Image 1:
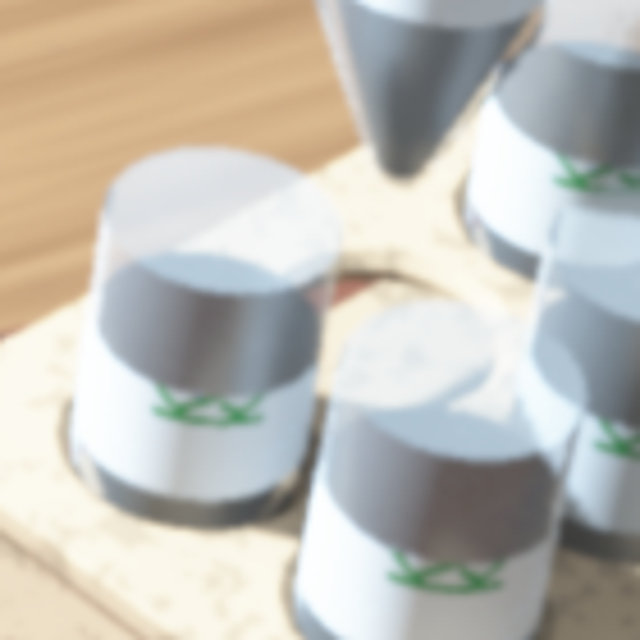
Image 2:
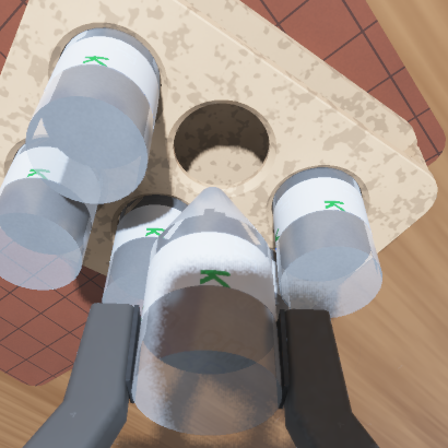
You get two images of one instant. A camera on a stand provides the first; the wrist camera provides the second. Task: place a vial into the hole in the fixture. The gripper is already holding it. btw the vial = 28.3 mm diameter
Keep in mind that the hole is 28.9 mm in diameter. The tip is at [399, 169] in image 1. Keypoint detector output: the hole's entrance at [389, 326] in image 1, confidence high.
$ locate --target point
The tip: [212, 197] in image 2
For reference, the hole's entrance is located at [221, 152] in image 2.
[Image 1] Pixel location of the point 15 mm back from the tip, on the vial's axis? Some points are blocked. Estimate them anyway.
[417, 70]
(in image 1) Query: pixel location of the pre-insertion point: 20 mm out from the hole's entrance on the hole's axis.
[412, 201]
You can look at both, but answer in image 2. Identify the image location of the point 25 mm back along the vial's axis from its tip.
[210, 261]
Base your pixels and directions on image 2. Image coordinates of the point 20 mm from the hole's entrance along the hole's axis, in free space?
[220, 191]
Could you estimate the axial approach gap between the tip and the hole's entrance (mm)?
26
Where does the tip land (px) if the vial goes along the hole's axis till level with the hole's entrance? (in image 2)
[214, 145]
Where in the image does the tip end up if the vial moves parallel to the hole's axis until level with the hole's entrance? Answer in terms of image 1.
[369, 332]
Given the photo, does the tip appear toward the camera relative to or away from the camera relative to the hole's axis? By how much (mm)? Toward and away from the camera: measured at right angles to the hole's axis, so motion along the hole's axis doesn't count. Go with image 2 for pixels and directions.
2 mm toward
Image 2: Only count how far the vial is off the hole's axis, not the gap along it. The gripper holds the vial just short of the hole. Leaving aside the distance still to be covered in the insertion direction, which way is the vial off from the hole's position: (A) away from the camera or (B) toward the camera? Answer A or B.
B
